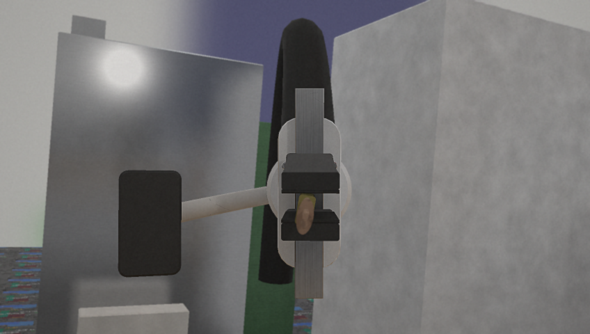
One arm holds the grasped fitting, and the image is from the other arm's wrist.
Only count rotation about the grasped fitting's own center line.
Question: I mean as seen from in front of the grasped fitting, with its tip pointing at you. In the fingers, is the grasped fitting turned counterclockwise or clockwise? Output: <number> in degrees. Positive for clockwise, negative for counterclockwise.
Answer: 10

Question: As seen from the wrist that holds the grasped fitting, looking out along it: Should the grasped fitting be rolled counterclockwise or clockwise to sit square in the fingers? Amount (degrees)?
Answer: 10° clockwise

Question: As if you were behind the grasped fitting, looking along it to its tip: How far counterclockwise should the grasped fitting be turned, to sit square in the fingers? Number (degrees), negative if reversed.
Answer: -10
